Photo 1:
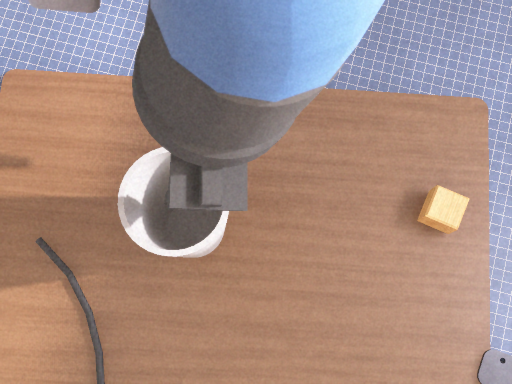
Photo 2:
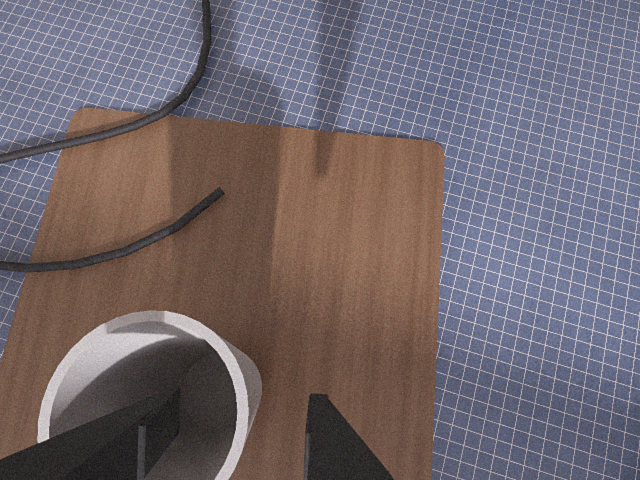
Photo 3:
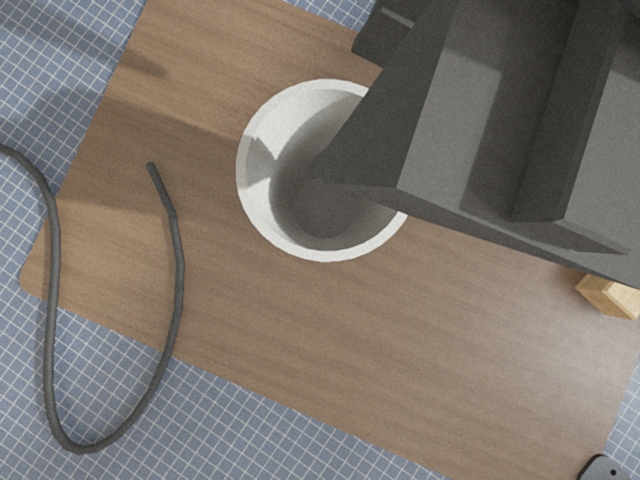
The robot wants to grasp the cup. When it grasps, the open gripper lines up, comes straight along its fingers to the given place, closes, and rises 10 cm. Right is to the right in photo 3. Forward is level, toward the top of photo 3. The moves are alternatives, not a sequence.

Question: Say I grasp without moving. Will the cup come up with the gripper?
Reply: Yes

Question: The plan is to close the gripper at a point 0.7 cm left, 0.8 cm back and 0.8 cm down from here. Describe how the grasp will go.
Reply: It's held firmly, and lifts cleanly.

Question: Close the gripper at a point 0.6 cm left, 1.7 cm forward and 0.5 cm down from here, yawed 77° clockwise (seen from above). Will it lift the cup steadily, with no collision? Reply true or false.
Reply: false

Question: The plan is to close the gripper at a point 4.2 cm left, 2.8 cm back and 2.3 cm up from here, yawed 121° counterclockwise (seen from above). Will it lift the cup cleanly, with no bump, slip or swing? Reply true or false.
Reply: false

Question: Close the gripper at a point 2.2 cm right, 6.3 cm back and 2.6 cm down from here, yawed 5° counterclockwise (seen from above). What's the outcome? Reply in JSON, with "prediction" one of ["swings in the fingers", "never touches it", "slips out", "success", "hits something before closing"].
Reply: {"prediction": "never touches it"}

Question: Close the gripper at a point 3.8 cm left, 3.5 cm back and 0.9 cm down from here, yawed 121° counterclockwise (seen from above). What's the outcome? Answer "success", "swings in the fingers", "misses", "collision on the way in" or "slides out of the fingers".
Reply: success

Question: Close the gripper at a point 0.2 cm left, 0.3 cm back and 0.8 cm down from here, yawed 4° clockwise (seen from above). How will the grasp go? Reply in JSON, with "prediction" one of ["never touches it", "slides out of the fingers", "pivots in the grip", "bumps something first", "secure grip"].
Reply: {"prediction": "secure grip"}

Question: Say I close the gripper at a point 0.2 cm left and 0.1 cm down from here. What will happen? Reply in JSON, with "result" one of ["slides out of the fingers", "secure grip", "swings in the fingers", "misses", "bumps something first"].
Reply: {"result": "secure grip"}
